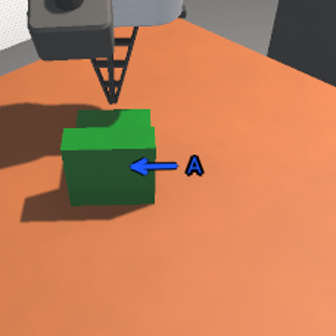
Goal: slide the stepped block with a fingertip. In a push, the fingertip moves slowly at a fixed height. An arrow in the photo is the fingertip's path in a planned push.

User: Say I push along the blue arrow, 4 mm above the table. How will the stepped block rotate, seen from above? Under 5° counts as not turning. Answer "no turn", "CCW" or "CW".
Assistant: no turn
